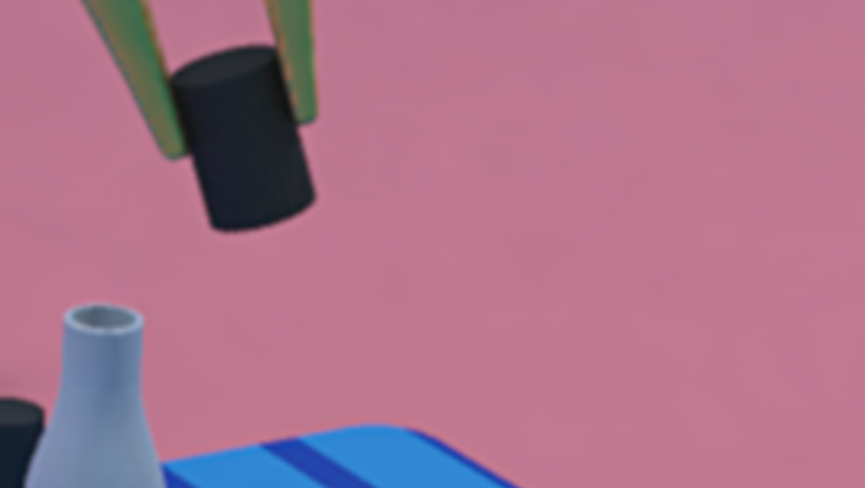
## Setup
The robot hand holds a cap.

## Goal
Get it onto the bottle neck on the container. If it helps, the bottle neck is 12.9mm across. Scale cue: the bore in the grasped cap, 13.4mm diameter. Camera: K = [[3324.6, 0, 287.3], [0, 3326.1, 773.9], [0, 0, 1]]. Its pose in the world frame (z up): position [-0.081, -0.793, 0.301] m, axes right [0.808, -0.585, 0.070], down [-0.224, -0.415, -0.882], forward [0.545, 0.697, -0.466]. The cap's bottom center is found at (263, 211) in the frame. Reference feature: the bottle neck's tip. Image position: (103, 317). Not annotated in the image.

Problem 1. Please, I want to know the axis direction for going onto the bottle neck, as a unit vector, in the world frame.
[0.00, 0.00, -1.00]

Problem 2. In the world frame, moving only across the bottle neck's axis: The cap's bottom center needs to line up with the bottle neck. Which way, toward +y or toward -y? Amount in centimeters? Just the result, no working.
+y, 2.19 cm

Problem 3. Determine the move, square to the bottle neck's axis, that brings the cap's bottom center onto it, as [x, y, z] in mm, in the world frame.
[-13.8, 21.9, 0.0]

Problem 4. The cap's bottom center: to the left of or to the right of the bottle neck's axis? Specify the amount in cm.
Right, 2.39 cm

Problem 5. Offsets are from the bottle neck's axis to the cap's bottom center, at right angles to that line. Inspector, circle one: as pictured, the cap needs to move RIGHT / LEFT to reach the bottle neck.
Left

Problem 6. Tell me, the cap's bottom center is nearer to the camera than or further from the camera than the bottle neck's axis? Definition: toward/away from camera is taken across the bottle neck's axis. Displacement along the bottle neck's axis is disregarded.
Nearer

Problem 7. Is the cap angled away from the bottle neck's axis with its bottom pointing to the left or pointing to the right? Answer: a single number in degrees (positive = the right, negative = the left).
19
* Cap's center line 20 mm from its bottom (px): (229, 87)
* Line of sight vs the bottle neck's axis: 70 degrees
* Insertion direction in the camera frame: [-0.07, 0.88, 0.47]
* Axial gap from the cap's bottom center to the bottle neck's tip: 2.25 cm
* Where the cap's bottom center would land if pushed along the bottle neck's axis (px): (253, 349)
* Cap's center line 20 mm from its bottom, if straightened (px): (272, 83)
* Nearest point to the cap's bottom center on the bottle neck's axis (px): (110, 180)
